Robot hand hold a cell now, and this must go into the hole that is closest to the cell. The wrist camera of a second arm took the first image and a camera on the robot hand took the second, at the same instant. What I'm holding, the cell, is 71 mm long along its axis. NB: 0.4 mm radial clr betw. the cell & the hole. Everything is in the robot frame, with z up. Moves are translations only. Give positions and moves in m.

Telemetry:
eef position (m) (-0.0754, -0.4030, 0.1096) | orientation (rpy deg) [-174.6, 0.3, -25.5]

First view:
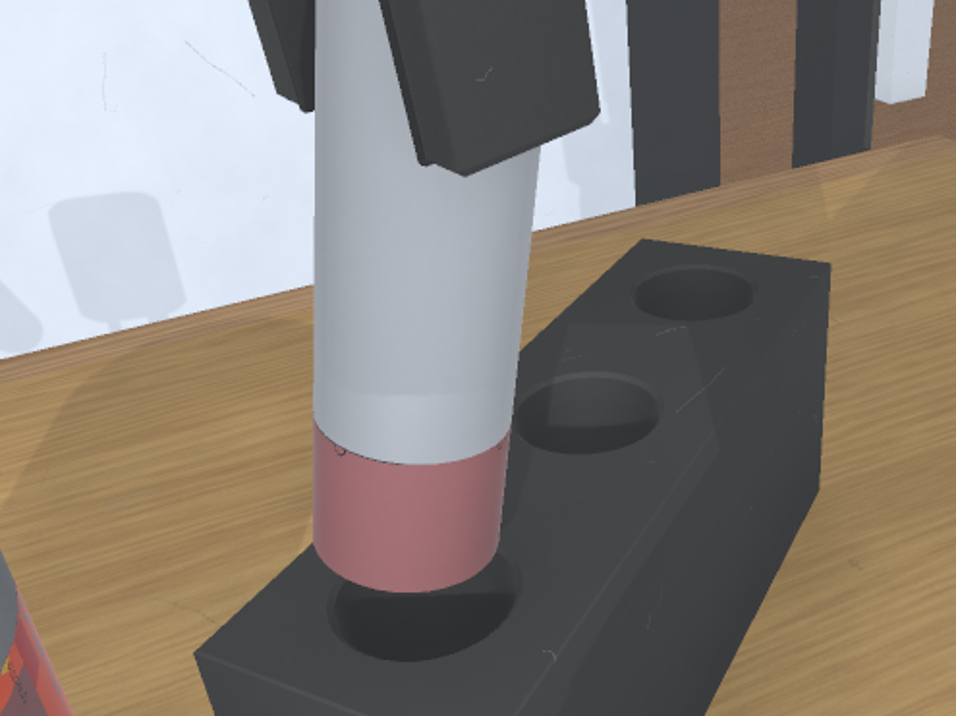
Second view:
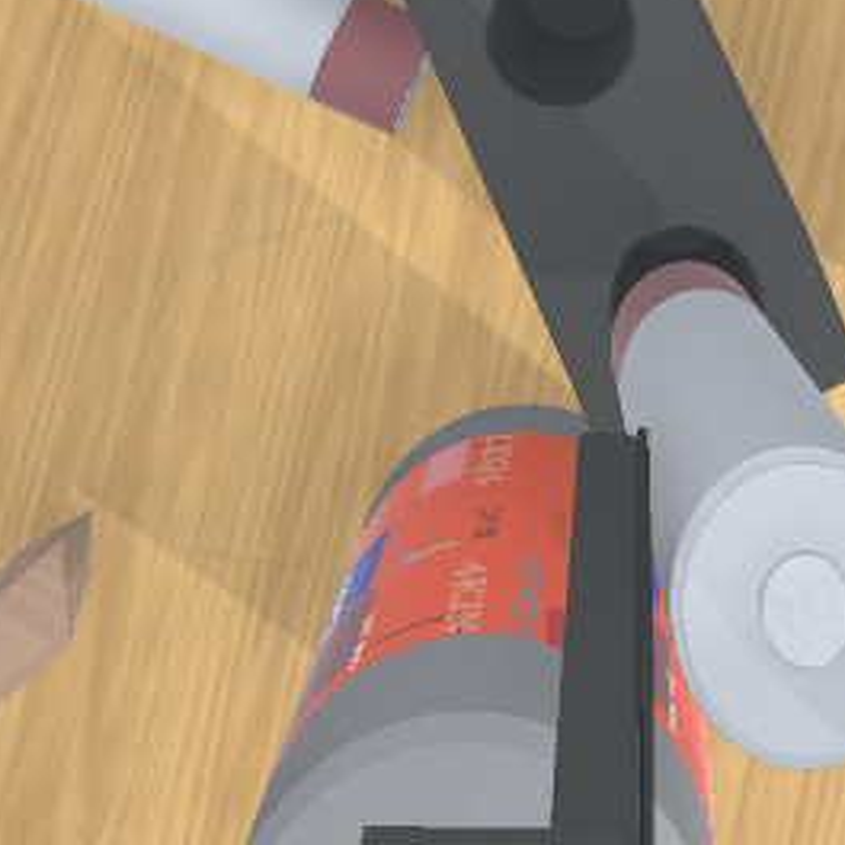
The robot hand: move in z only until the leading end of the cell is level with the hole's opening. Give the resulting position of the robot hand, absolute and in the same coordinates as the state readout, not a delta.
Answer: (-0.0754, -0.4030, 0.1008)
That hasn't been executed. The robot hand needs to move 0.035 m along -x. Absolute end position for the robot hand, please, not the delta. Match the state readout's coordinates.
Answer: (-0.1104, -0.4030, 0.1096)
